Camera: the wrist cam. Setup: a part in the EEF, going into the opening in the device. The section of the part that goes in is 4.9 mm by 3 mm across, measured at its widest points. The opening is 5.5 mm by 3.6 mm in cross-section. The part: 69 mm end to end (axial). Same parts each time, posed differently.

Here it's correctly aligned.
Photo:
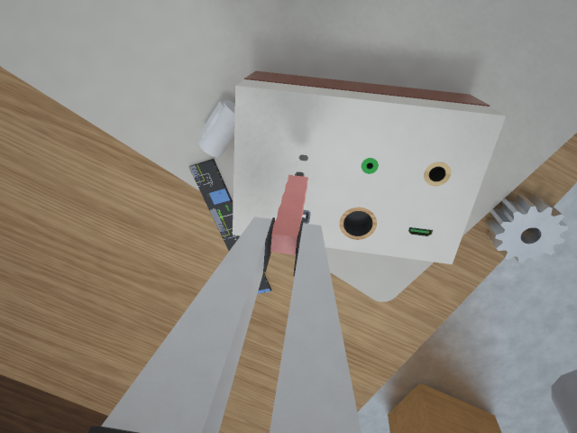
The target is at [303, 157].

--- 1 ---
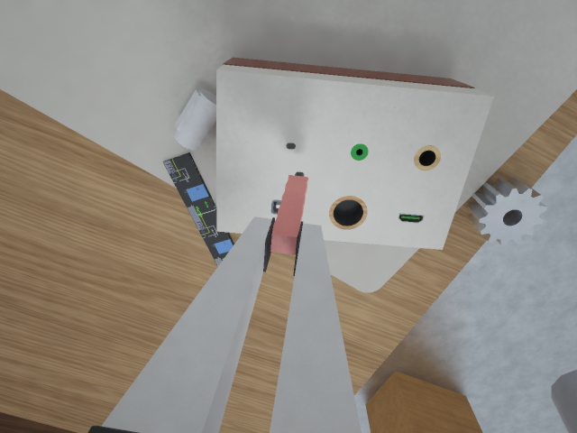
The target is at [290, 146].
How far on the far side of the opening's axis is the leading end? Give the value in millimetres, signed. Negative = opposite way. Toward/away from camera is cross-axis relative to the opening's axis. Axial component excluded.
9.1
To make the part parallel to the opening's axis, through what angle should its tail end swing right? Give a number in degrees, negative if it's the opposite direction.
5.8
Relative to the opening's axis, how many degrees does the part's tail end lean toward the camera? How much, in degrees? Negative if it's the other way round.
0.4
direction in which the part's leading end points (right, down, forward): [0.11, -0.46, 0.88]

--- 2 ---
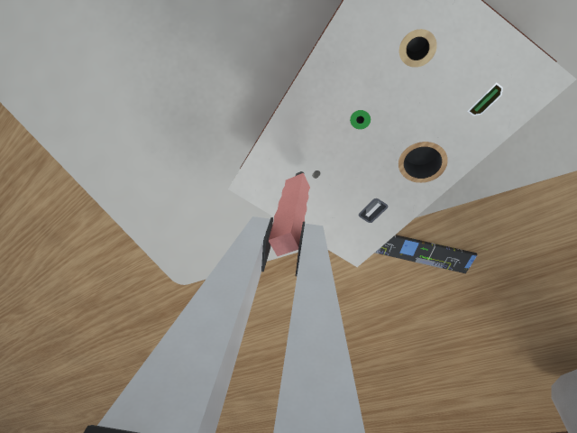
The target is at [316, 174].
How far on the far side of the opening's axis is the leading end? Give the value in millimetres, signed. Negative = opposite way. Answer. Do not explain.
-2.5
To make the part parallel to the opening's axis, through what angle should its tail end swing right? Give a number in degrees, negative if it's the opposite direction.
-2.8
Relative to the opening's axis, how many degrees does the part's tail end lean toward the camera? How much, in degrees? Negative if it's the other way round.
11.2
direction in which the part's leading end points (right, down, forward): [0.11, -0.46, 0.88]

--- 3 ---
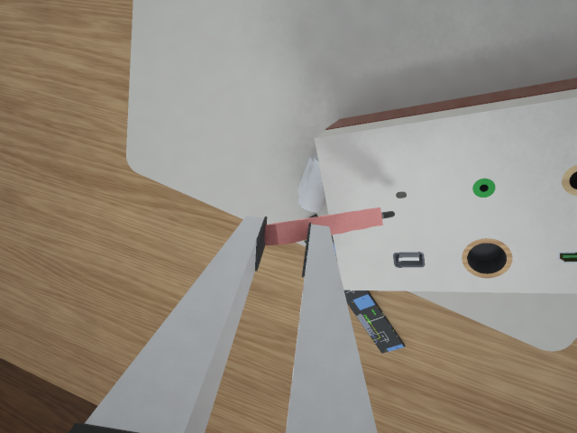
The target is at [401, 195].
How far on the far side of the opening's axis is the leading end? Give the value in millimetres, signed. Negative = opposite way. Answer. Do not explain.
2.0
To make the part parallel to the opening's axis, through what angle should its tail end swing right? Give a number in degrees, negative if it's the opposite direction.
34.1
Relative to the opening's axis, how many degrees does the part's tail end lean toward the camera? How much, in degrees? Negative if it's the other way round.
4.6
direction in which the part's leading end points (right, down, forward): [0.80, -0.11, 0.59]

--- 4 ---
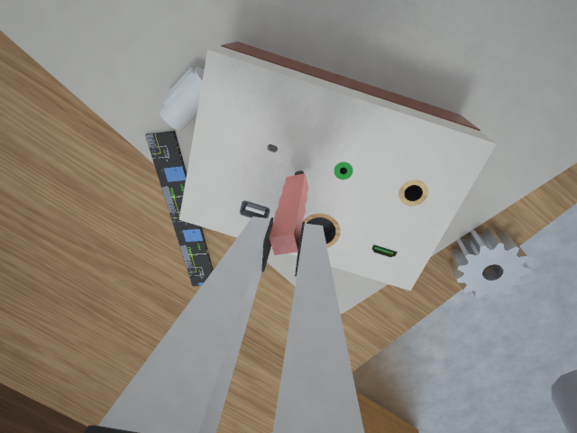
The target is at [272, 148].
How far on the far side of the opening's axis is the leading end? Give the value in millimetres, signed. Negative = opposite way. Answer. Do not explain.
6.9
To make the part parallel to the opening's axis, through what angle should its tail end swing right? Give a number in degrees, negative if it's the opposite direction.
-0.4
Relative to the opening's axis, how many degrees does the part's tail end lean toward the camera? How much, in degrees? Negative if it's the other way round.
-0.5
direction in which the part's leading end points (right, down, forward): [0.11, -0.47, 0.88]

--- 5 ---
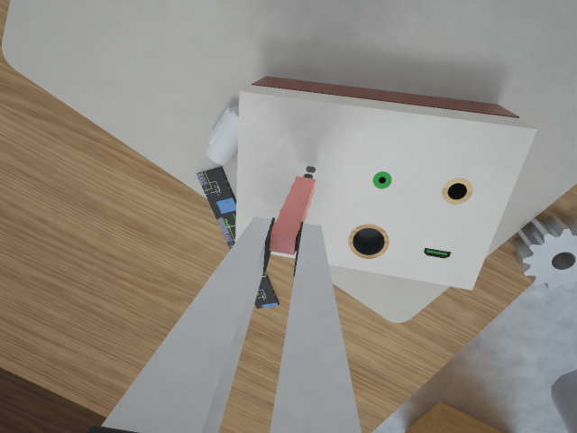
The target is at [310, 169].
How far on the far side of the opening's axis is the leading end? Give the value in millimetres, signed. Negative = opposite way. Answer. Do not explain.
0.2
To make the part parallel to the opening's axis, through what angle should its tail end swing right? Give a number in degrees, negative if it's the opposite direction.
0.0
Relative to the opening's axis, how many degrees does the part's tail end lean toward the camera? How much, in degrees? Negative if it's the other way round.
0.0
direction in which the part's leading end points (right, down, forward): [0.18, -0.45, 0.88]

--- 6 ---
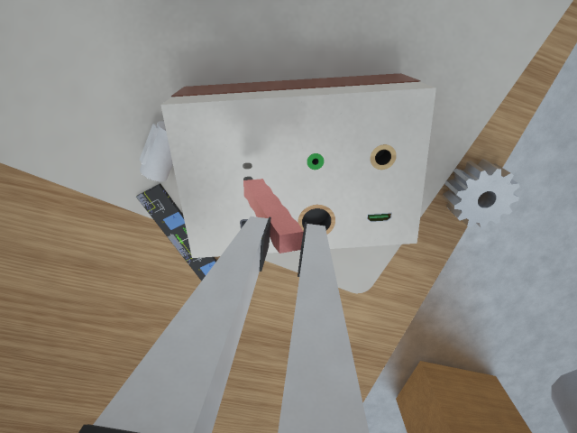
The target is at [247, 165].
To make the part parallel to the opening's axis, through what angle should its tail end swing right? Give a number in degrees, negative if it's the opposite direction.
-15.8
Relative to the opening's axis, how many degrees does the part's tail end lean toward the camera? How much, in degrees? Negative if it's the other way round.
4.5
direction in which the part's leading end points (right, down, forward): [-0.32, -0.42, 0.85]

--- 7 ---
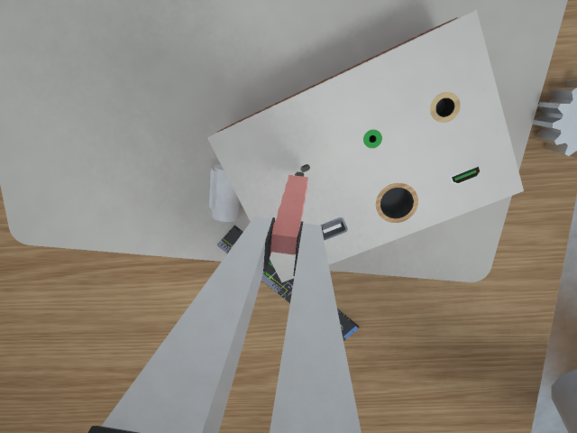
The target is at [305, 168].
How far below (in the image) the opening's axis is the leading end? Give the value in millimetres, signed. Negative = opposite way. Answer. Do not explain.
1.2
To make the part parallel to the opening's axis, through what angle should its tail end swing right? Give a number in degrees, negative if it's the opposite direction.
3.6
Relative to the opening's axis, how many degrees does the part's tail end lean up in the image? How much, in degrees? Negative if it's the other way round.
-8.0
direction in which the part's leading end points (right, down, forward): [0.11, -0.46, 0.88]
